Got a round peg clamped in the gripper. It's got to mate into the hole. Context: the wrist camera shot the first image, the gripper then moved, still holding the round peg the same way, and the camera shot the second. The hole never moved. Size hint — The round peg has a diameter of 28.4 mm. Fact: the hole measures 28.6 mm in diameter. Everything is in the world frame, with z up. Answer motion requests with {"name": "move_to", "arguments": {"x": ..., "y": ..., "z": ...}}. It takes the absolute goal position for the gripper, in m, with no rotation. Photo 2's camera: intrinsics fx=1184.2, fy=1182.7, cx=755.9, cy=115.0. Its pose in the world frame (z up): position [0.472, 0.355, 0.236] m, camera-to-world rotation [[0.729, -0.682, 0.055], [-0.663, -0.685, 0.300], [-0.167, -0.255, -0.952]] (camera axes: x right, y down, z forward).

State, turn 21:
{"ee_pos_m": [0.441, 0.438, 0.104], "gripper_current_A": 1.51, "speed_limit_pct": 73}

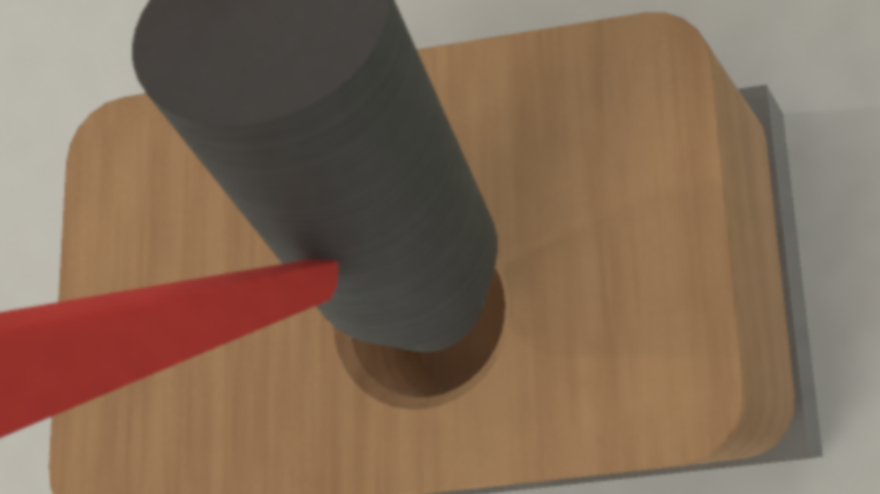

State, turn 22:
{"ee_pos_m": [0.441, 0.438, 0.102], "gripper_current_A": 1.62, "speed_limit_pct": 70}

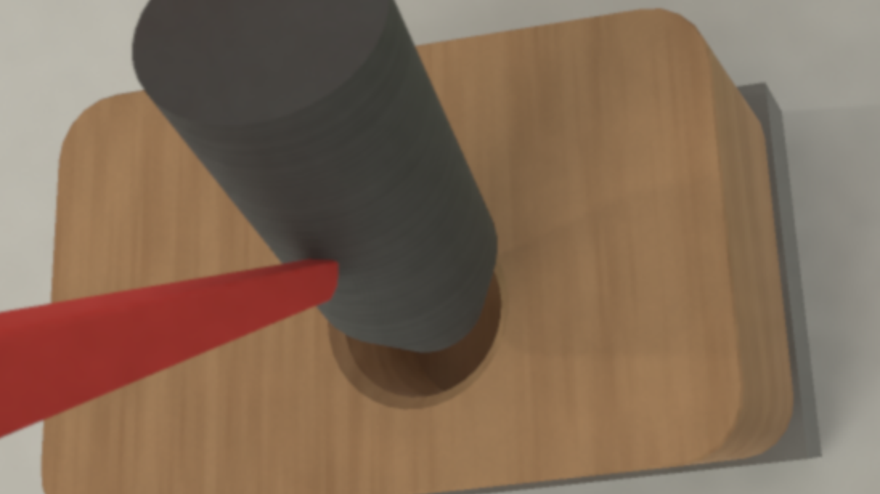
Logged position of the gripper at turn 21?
[0.441, 0.438, 0.104]

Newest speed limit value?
70%

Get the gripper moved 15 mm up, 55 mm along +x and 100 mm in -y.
{"name": "move_to", "arguments": {"x": 0.496, "y": 0.338, "z": 0.117}}
